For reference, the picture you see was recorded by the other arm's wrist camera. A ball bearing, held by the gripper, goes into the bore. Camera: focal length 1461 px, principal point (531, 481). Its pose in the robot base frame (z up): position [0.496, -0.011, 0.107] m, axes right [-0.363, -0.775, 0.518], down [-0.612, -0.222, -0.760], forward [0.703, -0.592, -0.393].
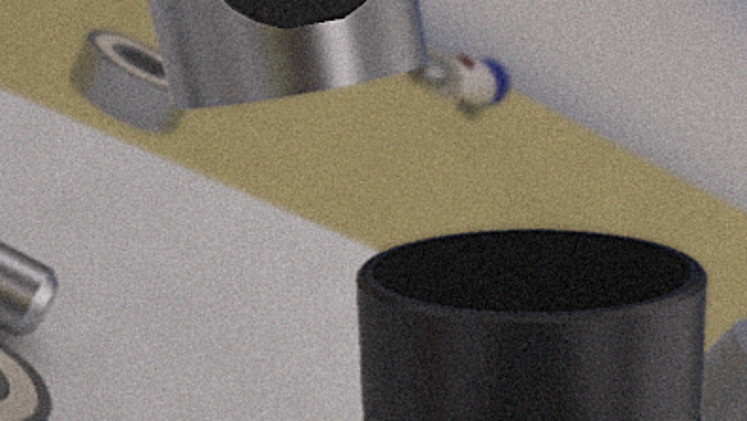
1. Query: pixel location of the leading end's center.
(302, 83)
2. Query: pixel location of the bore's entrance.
(531, 267)
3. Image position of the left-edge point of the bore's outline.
(372, 271)
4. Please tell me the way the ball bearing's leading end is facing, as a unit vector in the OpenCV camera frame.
[0.16, 0.92, 0.36]
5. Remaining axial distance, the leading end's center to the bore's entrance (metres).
0.0100 m
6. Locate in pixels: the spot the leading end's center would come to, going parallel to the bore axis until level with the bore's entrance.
(308, 188)
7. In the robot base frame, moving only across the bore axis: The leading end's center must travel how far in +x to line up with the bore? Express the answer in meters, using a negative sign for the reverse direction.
-0.0349
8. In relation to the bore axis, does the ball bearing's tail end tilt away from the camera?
yes
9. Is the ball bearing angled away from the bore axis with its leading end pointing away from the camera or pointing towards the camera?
towards
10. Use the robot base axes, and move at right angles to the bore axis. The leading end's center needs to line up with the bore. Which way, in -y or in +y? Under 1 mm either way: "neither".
-y
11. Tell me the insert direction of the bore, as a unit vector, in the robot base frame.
[-0.29, -0.43, -0.85]
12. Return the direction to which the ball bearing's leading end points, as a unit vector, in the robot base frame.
[-0.37, -0.54, -0.76]
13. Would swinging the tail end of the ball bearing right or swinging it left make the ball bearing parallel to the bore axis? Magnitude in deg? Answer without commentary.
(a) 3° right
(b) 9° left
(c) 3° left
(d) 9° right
d
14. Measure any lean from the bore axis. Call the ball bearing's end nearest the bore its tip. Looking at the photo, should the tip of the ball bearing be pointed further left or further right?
It should be pointed further left.
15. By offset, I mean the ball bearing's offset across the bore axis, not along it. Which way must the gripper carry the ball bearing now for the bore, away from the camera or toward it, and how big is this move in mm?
Toward the camera, 32.3 mm.
